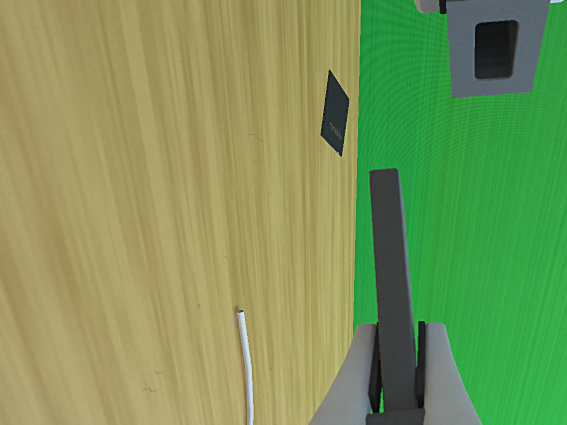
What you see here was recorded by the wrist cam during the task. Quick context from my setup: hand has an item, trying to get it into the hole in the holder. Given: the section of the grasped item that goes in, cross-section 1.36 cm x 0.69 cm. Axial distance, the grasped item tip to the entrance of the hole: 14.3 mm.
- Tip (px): (387, 184)
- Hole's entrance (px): (494, 53)
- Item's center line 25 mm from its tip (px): (393, 277)
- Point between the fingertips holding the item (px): (402, 331)
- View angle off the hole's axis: 51.4°
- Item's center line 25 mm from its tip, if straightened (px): (390, 284)
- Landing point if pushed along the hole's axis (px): (384, 129)
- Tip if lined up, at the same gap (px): (498, 122)
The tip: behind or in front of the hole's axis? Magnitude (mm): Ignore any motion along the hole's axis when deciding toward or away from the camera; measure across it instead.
Behind, 23.7 mm
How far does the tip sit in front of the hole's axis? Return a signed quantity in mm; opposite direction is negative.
-23.7
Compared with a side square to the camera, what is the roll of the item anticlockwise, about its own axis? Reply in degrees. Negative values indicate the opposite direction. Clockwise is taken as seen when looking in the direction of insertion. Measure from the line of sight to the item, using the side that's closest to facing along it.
5.4
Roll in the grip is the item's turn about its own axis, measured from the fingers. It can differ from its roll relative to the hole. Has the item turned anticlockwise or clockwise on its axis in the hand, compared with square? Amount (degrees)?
Anticlockwise, 0.6°
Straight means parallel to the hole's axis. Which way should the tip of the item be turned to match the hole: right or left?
Right
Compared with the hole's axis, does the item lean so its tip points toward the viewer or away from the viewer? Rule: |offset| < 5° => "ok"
Away
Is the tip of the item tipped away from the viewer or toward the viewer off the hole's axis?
Away
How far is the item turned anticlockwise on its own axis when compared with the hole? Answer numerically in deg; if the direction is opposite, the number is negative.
-3.4
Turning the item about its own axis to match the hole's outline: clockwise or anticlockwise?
Anticlockwise
